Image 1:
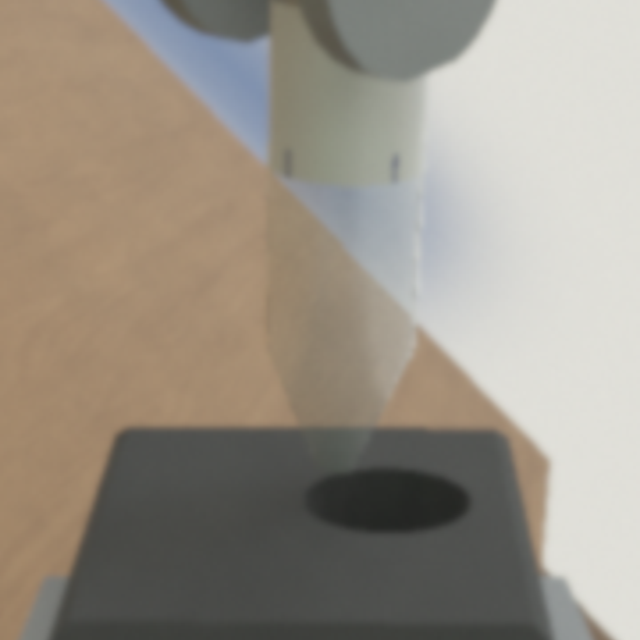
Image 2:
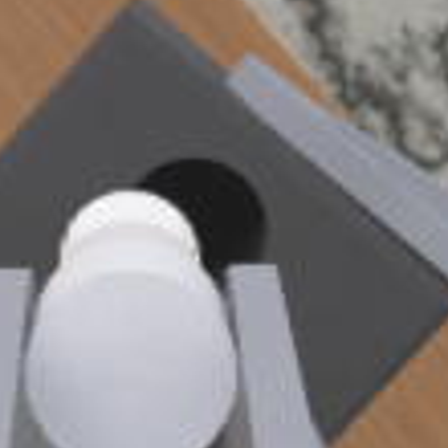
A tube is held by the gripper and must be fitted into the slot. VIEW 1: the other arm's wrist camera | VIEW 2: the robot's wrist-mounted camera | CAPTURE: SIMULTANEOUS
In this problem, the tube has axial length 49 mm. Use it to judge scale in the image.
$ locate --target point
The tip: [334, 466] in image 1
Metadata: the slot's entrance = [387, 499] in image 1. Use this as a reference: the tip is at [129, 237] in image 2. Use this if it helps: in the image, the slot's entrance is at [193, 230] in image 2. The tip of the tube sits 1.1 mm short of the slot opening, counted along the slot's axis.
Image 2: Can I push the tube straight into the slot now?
No. Move the tube 0.57 cm right. Then push it straight in.
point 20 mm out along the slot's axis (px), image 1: [391, 249]
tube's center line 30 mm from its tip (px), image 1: [348, 87]
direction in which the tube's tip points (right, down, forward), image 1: [-0.02, 0.91, 0.42]
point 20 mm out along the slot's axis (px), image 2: [193, 276]
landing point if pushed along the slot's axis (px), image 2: [129, 235]
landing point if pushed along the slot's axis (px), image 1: [334, 479]
